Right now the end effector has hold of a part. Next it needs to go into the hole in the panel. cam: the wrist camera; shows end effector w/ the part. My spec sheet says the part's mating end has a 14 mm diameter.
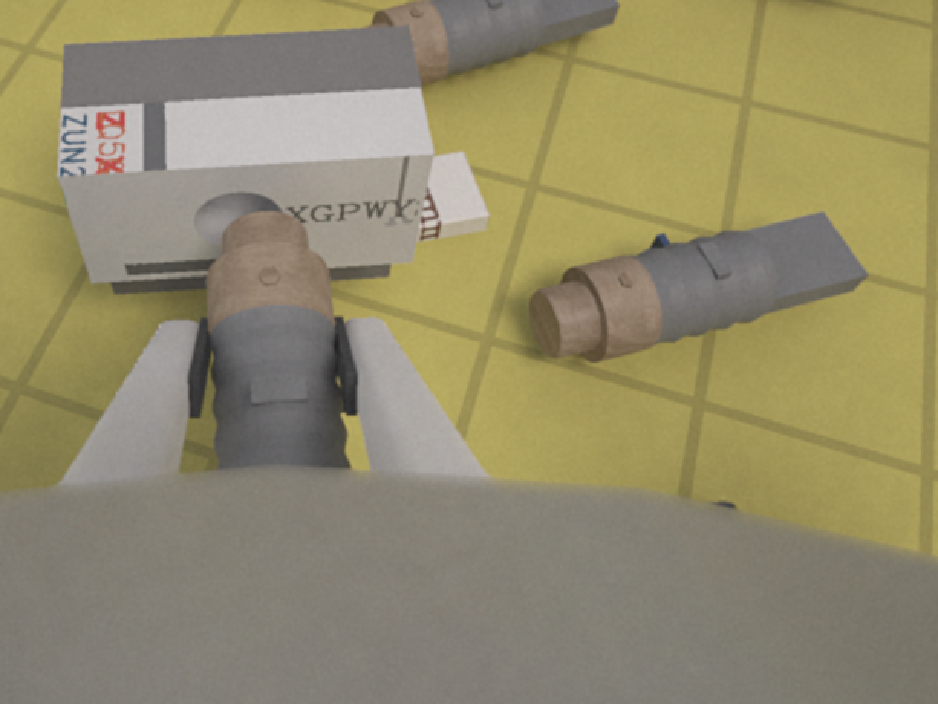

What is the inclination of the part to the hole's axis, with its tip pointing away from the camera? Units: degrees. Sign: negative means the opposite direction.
0

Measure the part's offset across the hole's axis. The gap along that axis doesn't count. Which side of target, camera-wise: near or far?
Near.

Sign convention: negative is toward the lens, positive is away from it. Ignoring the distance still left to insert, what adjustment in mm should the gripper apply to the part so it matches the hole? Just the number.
5

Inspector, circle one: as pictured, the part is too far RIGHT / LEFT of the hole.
Right

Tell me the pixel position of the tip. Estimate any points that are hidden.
(264, 236)

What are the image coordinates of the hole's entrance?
(238, 220)

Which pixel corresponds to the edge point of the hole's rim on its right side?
(283, 217)

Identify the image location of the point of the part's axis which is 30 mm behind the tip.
(277, 404)

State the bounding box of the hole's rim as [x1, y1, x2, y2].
[193, 192, 283, 246]

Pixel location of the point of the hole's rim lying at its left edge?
(194, 223)

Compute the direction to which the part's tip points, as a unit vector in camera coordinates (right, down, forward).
[-0.08, -0.86, 0.51]

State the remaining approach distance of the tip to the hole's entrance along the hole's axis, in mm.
7 mm

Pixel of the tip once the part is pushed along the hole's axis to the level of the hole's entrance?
(261, 202)

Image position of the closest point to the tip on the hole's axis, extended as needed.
(241, 254)
